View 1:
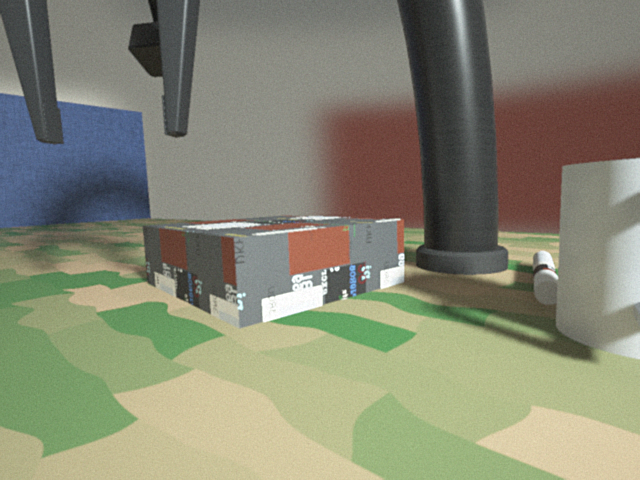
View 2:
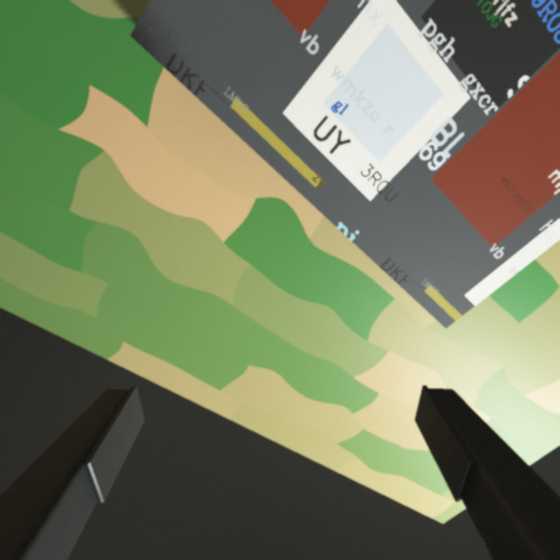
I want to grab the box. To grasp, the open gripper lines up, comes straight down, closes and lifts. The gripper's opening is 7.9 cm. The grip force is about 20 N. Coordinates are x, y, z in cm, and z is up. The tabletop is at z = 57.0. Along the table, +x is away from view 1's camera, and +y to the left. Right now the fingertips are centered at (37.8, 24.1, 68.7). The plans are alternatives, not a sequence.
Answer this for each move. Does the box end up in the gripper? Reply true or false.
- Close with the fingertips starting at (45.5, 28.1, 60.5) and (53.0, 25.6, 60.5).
false
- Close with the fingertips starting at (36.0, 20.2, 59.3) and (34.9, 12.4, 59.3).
false
